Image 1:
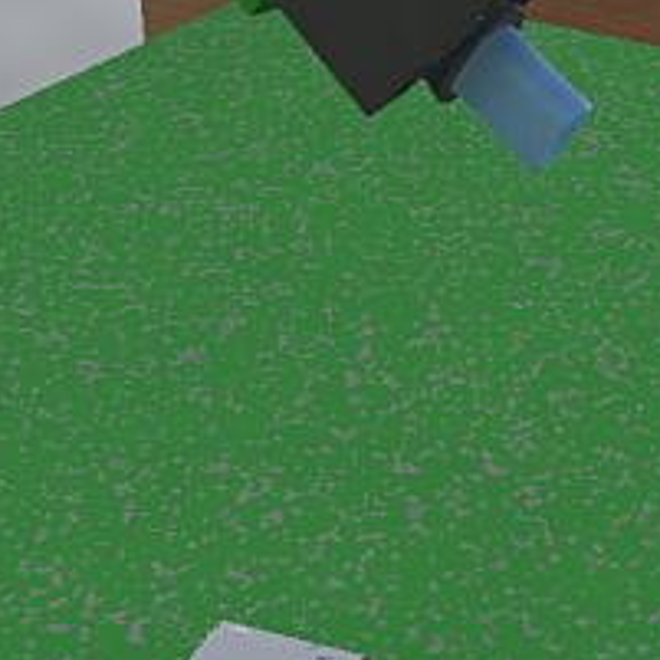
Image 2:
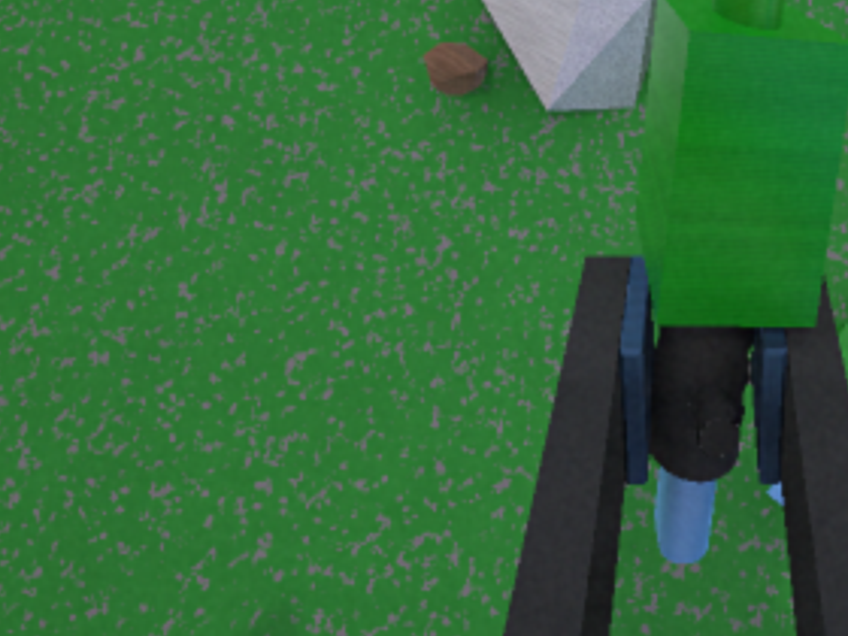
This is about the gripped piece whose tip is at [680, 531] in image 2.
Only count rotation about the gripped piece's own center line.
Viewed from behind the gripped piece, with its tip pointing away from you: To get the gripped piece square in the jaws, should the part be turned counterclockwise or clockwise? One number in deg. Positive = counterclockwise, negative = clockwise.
-9
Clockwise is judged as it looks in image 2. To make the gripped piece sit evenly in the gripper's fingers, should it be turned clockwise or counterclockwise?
Clockwise
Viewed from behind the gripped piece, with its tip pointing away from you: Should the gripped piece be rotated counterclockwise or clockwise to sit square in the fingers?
Clockwise
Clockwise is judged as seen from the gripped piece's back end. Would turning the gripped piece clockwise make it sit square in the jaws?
Yes
